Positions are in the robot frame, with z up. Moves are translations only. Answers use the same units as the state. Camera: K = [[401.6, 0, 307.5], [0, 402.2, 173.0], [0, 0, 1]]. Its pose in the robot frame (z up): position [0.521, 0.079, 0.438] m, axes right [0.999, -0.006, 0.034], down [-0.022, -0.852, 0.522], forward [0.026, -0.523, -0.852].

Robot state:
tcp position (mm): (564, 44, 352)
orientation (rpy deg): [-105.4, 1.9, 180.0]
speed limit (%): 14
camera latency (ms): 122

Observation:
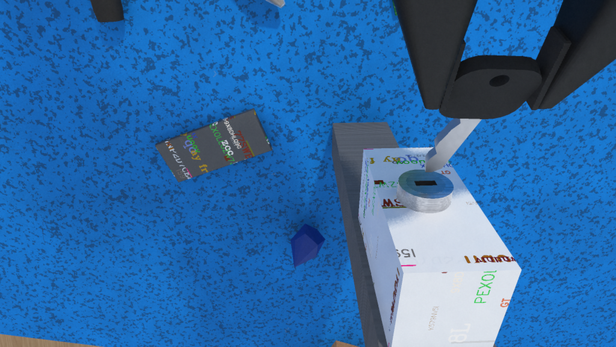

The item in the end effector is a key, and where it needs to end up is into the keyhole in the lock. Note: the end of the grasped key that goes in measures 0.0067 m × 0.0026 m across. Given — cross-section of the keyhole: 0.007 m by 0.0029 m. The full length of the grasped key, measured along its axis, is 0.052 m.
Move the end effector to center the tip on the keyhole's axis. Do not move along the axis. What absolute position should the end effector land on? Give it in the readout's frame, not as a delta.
(564, 44, 353)

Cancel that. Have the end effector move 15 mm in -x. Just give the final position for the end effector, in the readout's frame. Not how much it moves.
(549, 44, 352)

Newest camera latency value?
122 ms
